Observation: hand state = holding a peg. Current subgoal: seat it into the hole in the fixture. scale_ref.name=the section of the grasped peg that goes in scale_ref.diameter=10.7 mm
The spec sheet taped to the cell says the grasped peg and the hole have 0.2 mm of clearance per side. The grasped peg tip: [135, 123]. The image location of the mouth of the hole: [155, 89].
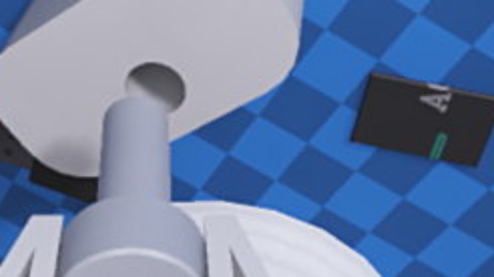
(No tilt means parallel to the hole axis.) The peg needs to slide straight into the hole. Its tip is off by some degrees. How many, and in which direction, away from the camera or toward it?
3.1 degrees, away from the camera.
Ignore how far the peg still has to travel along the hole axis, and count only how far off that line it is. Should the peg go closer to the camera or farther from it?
Farther
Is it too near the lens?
Yes
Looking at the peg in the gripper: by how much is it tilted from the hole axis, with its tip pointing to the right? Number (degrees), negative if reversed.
-10.3
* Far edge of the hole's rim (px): [146, 113]
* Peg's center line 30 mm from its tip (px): [133, 249]
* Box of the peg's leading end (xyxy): [102, 96, 168, 150]
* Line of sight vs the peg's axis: 34.7°
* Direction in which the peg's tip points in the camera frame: [0.00, -0.58, 0.81]
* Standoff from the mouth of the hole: 15.4 mm
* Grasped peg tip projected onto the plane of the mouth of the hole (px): [152, 74]
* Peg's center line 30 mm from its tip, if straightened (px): [92, 247]
